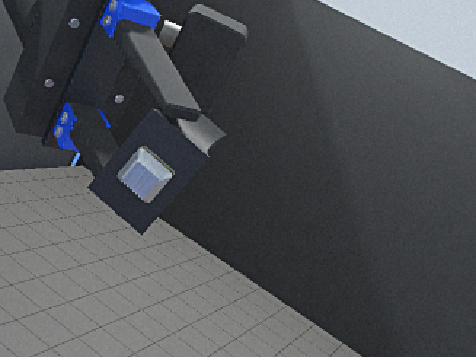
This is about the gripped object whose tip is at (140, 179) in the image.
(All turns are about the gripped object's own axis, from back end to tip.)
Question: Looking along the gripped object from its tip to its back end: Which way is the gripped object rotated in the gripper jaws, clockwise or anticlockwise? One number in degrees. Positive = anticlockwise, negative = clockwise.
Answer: -13
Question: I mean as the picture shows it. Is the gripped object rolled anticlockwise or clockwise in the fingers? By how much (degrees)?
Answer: clockwise, 13°
